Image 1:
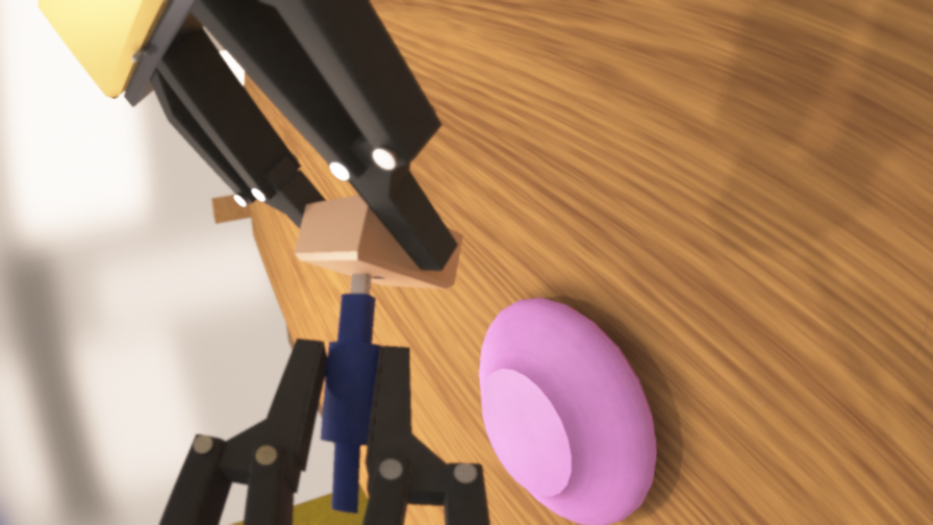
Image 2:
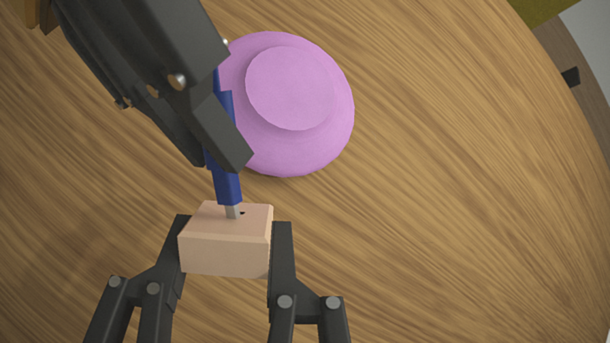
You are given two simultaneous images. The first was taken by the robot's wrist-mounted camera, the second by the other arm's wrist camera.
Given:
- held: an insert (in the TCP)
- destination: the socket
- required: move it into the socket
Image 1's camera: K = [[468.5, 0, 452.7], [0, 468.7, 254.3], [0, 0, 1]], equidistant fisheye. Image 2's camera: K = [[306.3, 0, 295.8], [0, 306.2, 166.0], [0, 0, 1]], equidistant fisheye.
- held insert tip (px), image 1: (360, 274)
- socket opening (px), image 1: (378, 277)
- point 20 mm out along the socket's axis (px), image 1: (364, 347)
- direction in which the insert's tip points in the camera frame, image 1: [0.04, -0.95, 0.32]
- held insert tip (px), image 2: (233, 217)
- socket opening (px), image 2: (236, 212)
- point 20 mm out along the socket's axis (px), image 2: (236, 162)
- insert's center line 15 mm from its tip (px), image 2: (225, 178)
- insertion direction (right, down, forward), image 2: [-0.06, 0.97, 0.24]
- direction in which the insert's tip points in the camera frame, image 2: [0.12, 0.97, 0.23]
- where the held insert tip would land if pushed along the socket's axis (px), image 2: (233, 219)
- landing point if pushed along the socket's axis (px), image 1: (361, 272)
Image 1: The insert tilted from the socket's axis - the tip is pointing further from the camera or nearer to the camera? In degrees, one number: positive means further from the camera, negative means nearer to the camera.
+7.9
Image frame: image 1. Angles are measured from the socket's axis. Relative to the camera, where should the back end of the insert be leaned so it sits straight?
Away from the camera
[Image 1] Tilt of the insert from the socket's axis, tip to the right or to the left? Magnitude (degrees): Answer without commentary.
left, 6.2 degrees
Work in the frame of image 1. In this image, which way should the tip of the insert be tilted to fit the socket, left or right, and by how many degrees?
Right, 6.2 degrees
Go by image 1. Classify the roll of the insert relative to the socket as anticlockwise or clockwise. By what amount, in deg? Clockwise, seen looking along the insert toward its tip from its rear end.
clockwise, 27.9 degrees
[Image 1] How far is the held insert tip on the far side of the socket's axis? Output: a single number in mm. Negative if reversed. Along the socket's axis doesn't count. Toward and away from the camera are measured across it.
-4
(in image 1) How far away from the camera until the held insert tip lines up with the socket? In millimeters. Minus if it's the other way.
+4
